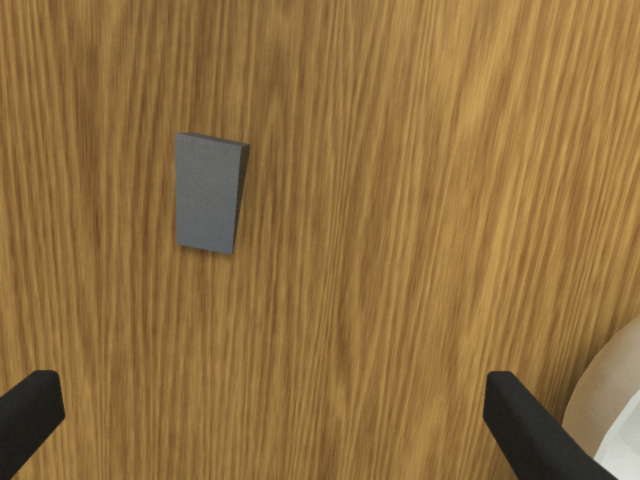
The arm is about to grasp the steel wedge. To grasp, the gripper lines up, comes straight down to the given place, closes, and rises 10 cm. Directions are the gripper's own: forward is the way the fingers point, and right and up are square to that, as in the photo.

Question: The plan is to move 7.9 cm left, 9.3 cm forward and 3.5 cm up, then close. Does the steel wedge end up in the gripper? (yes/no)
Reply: no
